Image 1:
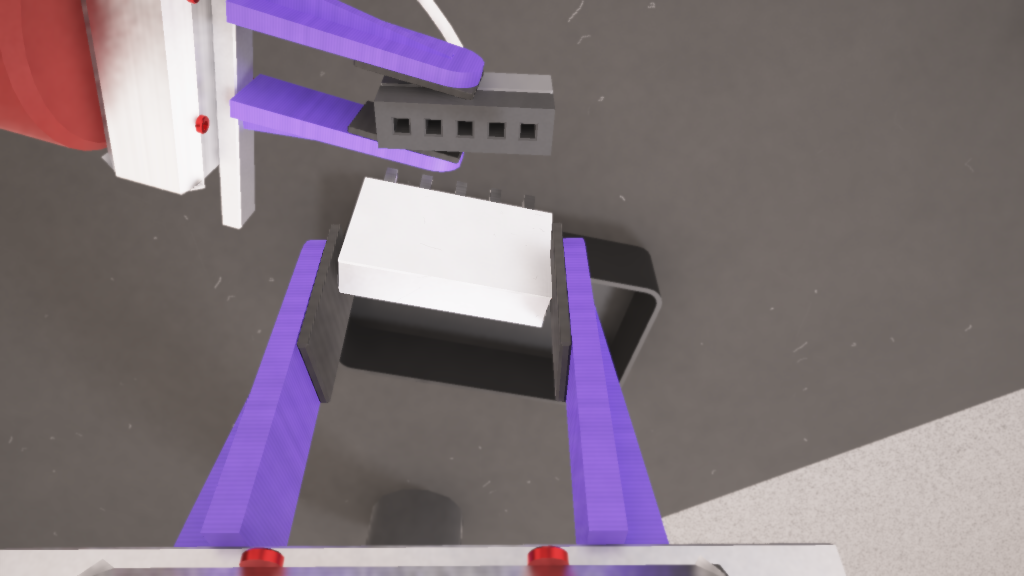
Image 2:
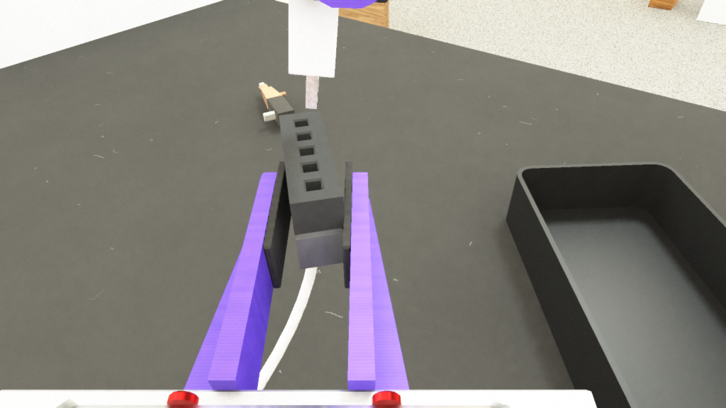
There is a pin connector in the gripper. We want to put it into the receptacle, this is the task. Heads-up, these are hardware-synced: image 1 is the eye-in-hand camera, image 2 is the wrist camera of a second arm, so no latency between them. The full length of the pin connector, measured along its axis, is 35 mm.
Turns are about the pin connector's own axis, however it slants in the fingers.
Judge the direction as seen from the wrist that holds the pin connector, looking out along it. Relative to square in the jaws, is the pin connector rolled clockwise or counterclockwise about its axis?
clockwise
